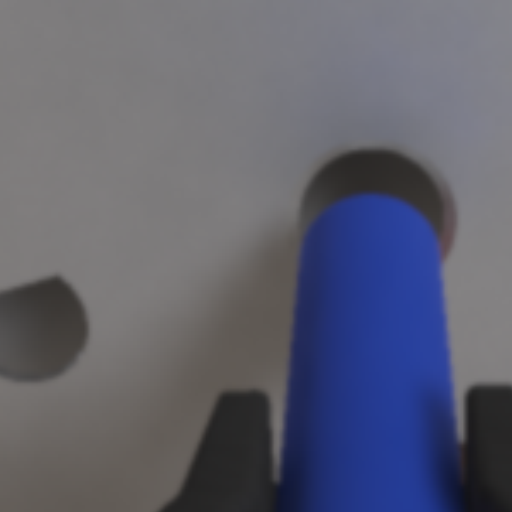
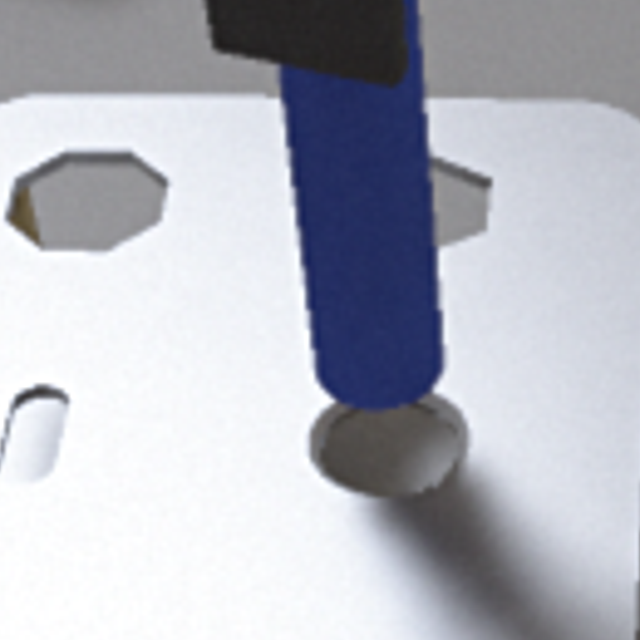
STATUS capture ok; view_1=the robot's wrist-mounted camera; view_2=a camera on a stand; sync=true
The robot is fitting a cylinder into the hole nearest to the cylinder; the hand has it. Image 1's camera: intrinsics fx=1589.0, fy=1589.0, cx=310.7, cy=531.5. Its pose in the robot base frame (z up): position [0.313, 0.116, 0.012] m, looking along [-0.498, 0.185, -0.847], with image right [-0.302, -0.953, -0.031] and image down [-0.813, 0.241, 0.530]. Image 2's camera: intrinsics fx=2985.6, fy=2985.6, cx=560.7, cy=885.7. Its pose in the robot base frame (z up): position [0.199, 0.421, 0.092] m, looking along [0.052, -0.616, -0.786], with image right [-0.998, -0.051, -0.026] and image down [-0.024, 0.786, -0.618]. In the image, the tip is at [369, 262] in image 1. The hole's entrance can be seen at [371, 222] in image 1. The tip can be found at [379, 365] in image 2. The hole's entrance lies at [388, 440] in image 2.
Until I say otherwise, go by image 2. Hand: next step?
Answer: It's lined up and straight, so push it straight in.
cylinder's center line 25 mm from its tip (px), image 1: [369, 354]
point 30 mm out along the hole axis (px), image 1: [372, 322]
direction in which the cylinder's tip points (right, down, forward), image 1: [0.03, -0.53, 0.85]
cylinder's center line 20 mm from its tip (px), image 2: [367, 241]
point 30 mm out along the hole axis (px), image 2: [370, 260]
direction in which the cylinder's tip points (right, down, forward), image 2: [0.03, 0.62, 0.79]
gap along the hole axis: 13.1 mm
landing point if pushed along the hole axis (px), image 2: [387, 441]
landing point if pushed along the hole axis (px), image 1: [369, 222]
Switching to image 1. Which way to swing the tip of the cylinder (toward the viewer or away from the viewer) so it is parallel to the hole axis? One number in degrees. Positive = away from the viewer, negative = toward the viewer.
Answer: 0
